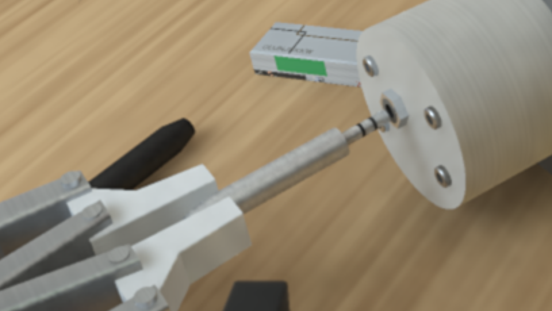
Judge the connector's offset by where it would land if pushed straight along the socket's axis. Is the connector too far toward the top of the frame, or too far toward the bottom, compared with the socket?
Too far toward the bottom
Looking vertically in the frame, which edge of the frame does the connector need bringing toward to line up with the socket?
The top edge
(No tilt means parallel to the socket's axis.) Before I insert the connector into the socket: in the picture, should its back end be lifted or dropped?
Lifted
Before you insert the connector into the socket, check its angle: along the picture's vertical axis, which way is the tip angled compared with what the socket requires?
Up
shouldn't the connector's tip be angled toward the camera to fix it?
yes
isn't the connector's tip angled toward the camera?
no
